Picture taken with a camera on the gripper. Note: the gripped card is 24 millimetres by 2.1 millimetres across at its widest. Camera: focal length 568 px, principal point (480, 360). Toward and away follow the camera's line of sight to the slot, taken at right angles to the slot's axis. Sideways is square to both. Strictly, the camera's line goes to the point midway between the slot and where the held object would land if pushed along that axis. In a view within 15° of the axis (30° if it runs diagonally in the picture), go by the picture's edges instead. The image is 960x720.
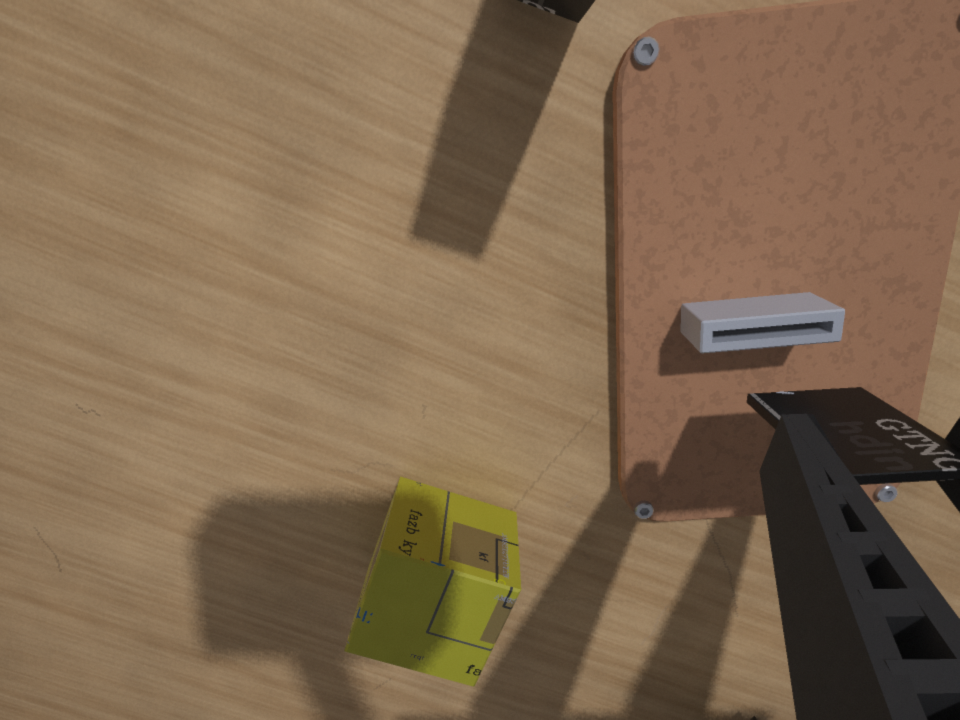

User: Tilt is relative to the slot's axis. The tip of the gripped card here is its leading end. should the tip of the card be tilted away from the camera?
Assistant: yes
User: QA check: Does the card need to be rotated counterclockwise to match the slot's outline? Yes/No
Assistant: Yes
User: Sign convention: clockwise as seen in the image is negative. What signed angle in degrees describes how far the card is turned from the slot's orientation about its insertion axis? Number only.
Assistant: -3
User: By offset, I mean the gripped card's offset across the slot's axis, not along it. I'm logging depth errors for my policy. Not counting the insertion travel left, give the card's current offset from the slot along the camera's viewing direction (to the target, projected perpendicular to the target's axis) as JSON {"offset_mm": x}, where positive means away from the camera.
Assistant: {"offset_mm": 14}
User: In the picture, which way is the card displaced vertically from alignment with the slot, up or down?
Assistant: Down
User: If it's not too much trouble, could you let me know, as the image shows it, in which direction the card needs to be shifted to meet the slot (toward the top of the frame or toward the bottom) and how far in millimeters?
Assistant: Toward the top of the frame, 6 mm
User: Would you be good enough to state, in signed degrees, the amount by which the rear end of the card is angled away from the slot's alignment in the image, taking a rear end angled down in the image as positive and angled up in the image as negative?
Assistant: -2°
